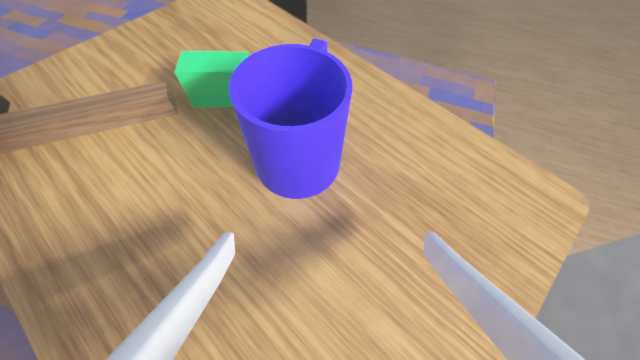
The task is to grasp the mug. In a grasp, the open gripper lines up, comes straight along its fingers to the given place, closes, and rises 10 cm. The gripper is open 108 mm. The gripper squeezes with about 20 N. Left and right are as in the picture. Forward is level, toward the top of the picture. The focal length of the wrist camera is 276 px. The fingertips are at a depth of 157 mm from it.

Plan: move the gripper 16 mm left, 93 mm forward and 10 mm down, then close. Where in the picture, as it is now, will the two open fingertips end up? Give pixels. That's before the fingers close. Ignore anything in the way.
(234, 126) and (376, 128)

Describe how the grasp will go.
It's held firmly, and lifts cleanly.
